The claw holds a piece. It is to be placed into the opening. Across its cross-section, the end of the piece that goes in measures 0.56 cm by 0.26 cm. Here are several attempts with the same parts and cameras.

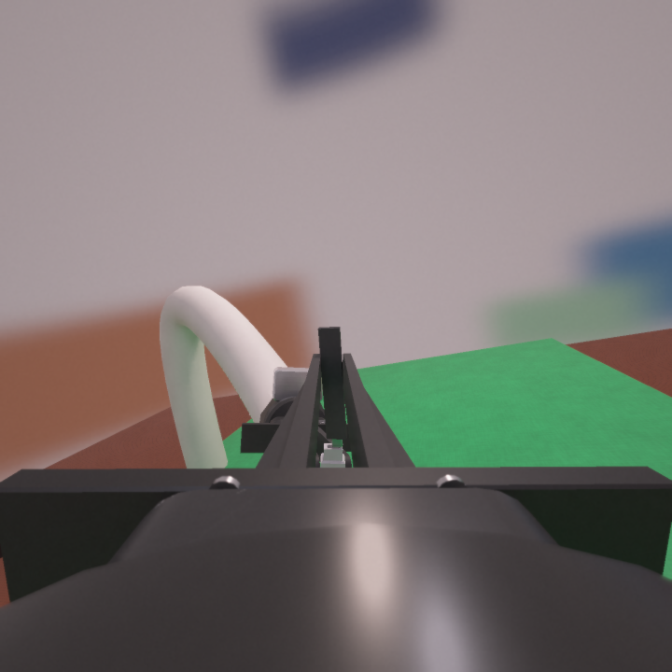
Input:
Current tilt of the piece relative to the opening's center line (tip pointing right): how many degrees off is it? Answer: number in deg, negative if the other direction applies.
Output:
6
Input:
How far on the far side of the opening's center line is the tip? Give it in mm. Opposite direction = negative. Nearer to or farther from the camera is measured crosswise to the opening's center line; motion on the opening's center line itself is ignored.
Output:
-0.6
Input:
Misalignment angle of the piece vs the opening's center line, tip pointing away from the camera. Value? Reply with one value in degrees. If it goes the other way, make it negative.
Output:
5
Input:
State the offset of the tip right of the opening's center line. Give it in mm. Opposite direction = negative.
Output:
2.1
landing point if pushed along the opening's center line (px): (337, 447)
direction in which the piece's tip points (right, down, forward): [0.07, 0.97, 0.23]

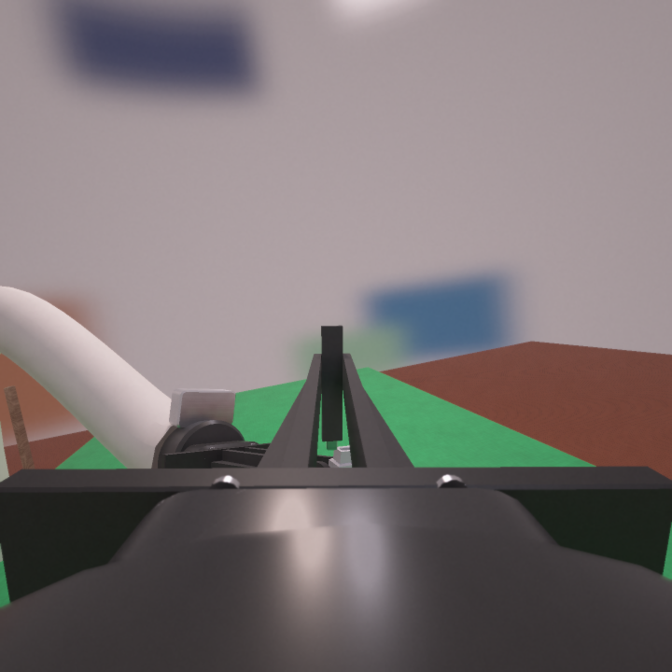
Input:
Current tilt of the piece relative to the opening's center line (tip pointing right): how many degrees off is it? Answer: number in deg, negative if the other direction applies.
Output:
6
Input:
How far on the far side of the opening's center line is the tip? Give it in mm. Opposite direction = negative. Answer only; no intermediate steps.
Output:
-4.8
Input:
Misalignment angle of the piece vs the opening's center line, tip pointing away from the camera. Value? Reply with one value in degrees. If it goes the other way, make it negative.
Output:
8
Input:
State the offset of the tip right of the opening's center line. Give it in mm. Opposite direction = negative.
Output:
-6.9
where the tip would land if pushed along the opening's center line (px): (331, 450)
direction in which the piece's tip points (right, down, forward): [0.00, 0.99, 0.15]

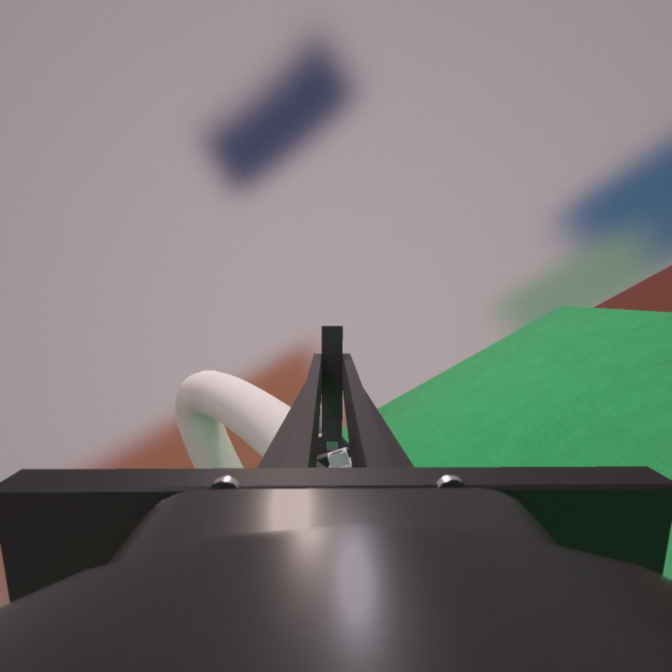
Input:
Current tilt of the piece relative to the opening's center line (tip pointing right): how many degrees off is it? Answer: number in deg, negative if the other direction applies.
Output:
-17
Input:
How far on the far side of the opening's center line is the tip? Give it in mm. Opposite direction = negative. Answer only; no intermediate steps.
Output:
1.1
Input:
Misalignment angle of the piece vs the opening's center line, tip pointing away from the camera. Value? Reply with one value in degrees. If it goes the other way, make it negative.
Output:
11
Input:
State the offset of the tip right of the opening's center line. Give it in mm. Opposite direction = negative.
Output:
-1.8
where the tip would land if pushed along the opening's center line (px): (333, 453)
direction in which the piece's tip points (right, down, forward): [0.00, 0.99, 0.15]

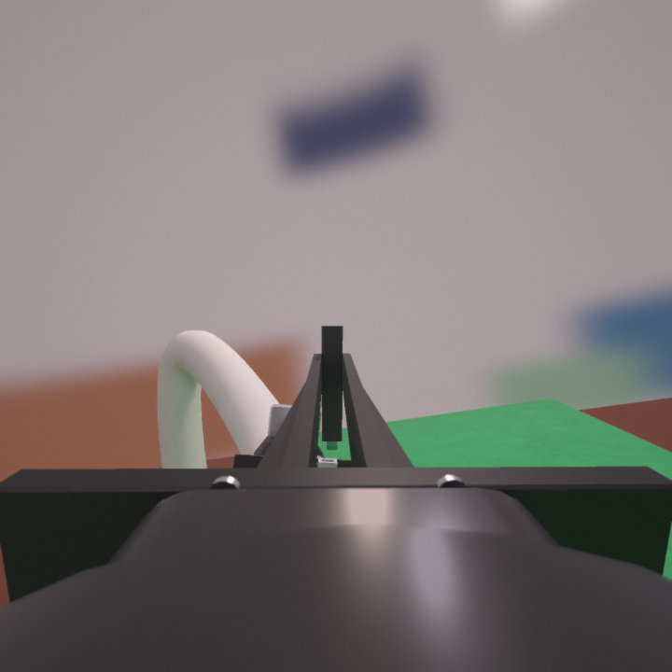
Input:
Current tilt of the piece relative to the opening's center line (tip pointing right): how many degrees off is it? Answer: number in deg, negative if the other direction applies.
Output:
3
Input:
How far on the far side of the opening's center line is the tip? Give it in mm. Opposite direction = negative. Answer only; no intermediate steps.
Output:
-1.8
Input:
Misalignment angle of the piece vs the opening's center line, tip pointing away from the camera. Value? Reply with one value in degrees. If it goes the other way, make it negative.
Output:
10
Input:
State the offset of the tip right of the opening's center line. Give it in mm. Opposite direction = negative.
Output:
1.8
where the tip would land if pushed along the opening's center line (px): (331, 461)
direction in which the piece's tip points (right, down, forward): [0.00, 0.99, 0.15]

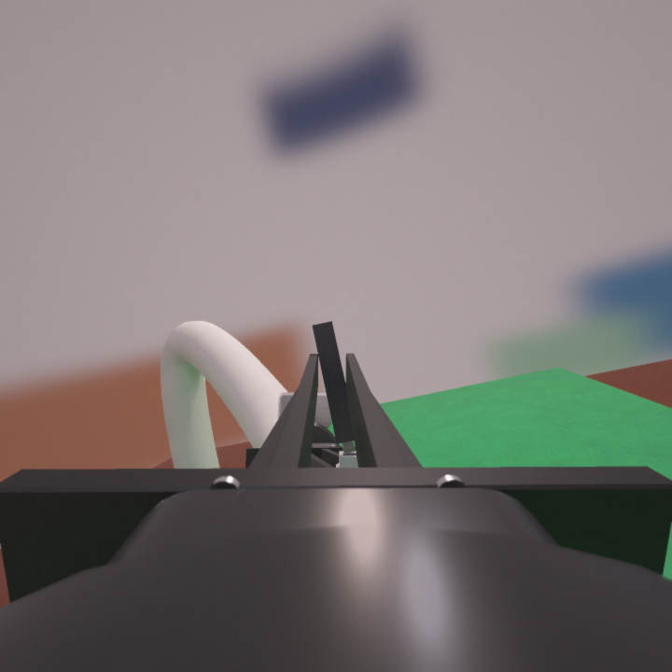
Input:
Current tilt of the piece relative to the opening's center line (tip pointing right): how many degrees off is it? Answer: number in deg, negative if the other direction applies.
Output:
13
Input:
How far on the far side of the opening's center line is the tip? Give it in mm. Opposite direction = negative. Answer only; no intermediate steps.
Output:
-0.2
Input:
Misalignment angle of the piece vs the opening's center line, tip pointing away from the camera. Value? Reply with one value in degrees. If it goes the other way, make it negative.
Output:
-12
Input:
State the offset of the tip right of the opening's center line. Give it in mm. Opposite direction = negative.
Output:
-0.1
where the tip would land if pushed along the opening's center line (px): (349, 454)
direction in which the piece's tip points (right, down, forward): [0.21, 0.96, -0.18]

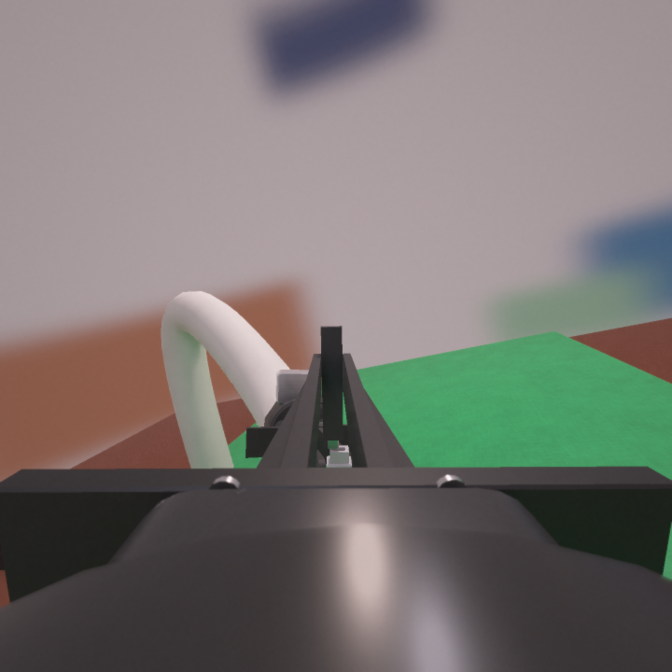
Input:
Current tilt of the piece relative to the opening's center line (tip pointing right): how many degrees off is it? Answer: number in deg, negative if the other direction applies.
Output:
1
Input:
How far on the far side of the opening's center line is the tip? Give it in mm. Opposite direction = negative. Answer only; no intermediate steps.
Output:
-0.1
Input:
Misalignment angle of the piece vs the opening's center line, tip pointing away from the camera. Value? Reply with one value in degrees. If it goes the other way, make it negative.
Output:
2
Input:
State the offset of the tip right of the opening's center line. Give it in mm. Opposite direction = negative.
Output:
-3.0
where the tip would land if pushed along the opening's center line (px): (333, 448)
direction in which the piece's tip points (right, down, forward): [0.02, 0.98, 0.19]

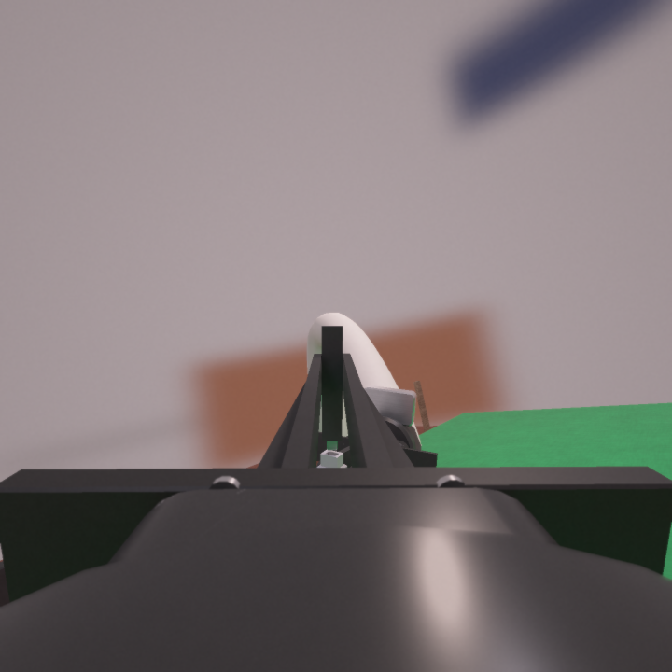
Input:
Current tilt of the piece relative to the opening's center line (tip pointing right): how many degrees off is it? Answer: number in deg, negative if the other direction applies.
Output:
0
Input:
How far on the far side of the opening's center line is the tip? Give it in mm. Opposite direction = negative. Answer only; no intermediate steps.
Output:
0.3
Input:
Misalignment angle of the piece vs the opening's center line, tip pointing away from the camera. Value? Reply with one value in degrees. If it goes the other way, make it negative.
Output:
5
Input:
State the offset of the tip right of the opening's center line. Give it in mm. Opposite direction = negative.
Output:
0.0
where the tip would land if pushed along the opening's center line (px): (331, 453)
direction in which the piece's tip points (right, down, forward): [0.00, 0.99, 0.15]

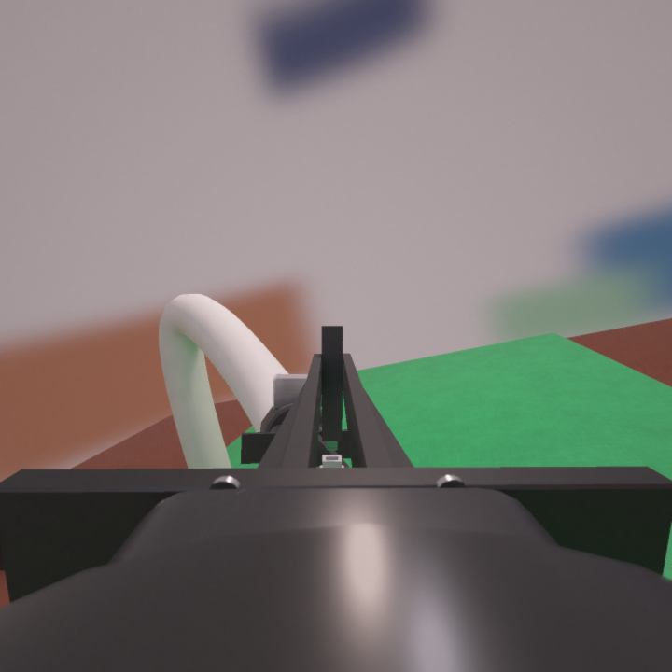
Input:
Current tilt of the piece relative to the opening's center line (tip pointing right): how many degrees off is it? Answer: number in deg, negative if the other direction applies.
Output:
0
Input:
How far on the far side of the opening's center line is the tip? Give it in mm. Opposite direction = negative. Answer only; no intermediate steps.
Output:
0.0
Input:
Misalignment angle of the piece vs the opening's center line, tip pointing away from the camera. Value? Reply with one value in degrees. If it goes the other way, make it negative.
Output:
0
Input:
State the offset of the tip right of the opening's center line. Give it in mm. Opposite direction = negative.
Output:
0.0
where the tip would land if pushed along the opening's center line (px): (331, 458)
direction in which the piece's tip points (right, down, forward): [0.00, 0.99, 0.15]
